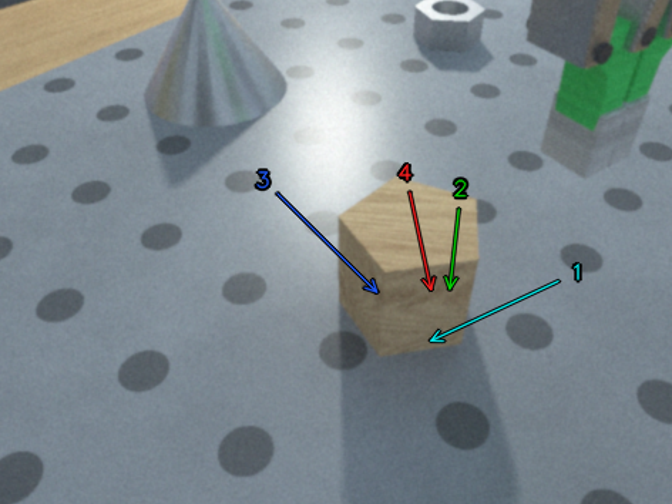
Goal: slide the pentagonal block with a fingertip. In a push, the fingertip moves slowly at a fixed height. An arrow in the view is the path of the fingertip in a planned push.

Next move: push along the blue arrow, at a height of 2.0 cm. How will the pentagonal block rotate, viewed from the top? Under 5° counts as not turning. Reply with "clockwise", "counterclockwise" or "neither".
counterclockwise
